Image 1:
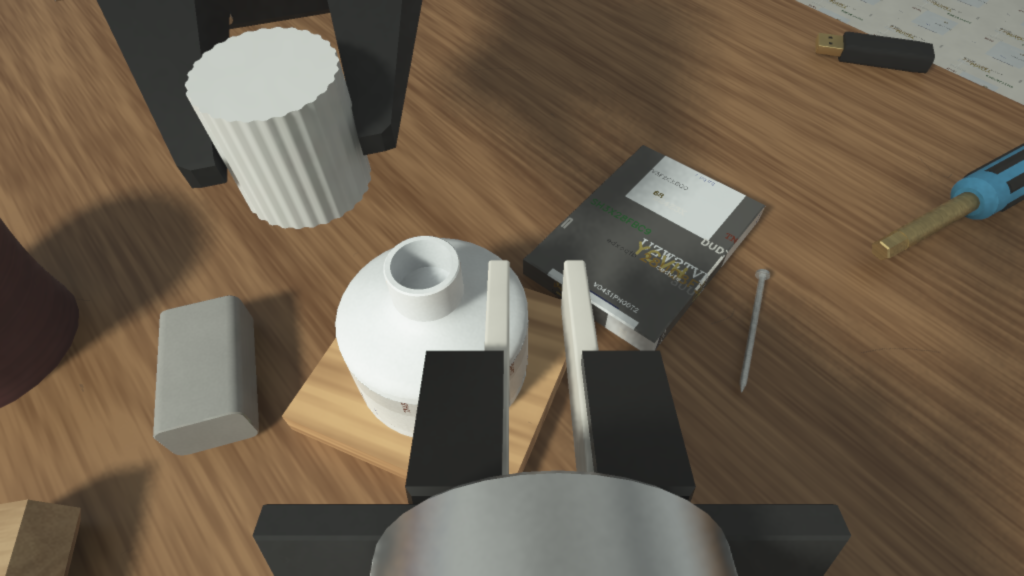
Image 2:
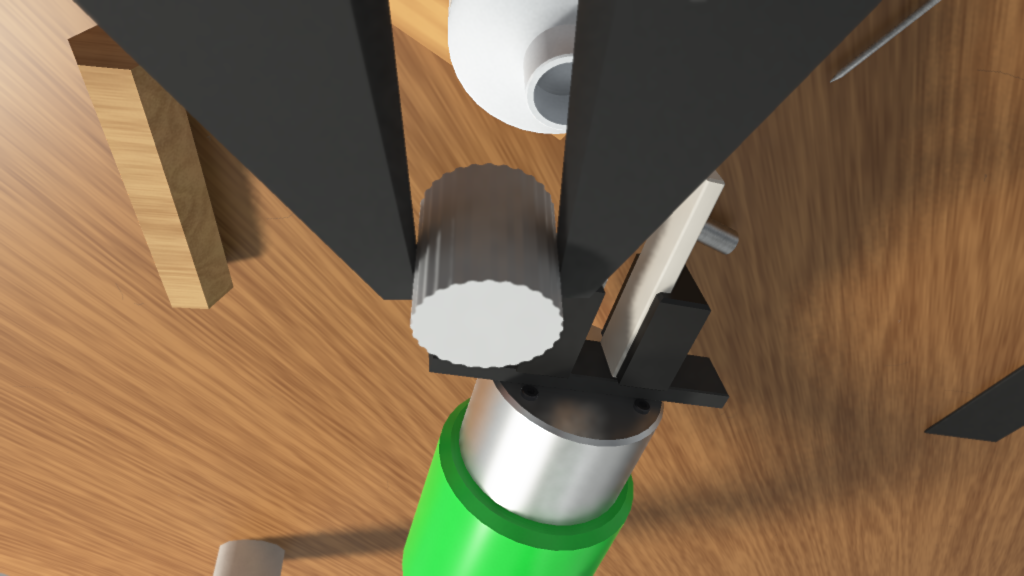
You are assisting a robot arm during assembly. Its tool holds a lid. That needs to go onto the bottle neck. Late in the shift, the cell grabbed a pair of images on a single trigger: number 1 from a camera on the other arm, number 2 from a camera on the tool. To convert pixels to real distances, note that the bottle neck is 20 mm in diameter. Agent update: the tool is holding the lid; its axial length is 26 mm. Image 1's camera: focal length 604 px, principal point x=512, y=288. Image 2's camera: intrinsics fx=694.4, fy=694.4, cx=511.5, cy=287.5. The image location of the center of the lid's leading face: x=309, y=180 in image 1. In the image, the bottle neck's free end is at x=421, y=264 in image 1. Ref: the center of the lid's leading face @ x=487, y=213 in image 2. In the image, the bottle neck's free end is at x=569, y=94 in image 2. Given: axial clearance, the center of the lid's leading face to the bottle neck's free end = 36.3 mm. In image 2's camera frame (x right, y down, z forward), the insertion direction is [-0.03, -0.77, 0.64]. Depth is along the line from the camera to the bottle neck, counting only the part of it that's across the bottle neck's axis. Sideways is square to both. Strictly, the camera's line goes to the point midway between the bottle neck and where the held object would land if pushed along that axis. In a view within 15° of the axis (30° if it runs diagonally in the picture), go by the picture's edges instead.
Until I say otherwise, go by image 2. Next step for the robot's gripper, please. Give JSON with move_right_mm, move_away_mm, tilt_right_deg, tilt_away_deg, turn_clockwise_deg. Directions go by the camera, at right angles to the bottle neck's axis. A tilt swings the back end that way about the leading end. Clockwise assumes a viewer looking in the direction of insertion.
{"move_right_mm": 18.8, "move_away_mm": 0.5, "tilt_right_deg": 1, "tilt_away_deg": -2, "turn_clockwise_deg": 0}
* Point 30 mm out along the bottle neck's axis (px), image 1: x=402, y=179
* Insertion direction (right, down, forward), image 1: [0.02, 0.59, 0.81]
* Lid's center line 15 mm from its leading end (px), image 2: x=487, y=274
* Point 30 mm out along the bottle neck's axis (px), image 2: x=582, y=185
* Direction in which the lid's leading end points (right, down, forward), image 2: [-0.02, -0.79, 0.61]
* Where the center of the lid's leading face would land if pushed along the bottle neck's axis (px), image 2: x=486, y=100
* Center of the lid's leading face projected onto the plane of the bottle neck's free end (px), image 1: x=350, y=285
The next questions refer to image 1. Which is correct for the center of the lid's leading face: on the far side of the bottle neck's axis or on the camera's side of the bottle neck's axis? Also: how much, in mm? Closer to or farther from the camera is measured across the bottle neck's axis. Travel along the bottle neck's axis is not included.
Camera's side, 0.1 mm
